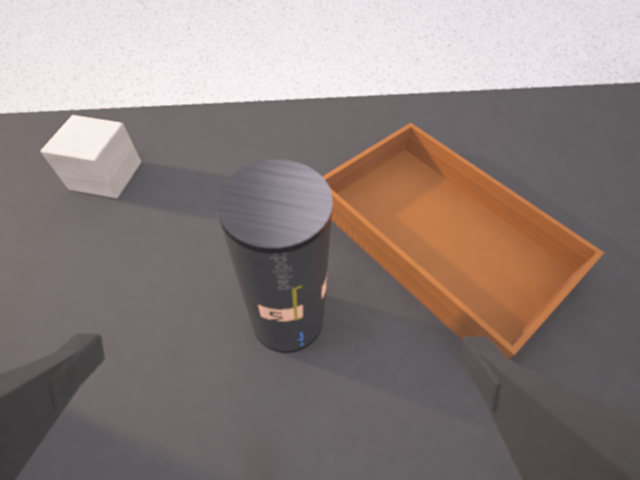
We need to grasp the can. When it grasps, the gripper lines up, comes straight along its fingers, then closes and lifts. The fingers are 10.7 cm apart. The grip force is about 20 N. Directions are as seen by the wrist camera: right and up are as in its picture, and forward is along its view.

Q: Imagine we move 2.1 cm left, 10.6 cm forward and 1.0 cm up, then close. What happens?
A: It's held firmly, and lifts cleanly.

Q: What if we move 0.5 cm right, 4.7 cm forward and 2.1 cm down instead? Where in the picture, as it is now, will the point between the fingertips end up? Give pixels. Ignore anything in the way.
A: (305, 367)

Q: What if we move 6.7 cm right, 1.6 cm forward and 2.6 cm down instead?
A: (484, 411)
